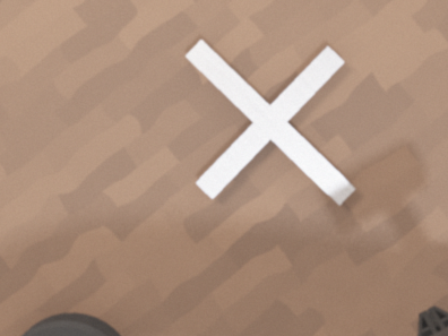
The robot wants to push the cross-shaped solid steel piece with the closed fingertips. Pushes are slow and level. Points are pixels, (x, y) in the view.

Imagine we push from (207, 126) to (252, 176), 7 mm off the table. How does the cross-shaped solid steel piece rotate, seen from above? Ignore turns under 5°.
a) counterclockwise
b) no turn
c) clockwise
a
